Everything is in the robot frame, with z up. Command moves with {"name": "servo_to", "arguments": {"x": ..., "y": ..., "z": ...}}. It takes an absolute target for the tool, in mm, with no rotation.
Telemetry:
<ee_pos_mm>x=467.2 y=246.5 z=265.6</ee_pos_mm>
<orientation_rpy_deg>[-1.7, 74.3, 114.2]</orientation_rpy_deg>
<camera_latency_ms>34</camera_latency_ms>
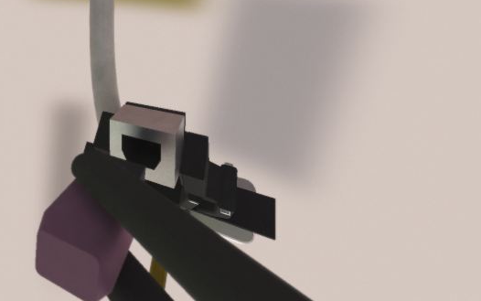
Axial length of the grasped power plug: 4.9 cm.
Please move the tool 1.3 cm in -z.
{"name": "servo_to", "arguments": {"x": 467.2, "y": 246.5, "z": 252.6}}
